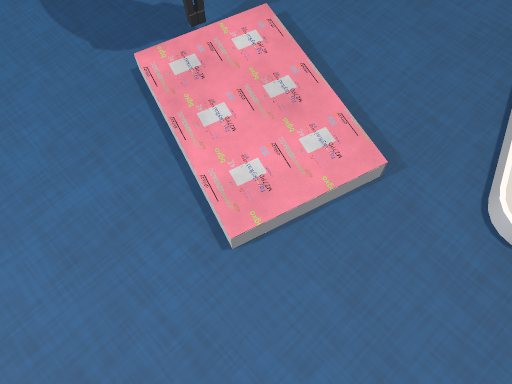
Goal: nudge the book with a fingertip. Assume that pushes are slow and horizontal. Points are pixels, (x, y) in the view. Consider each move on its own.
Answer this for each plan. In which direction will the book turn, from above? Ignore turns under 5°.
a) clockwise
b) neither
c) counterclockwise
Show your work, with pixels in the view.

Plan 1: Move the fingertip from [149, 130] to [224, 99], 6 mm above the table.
Center of mass: [251, 111]
Looking along the push, its line passes 29 mm left of the center of mass.
Pushing on the left turns it clockwise.
Answer: a

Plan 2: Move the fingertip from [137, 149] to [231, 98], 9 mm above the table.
Center of mass: [251, 111]
Looking along the push, its line passes 25 mm left of the center of mass.
Pushing on the left turns it clockwise.
Answer: a
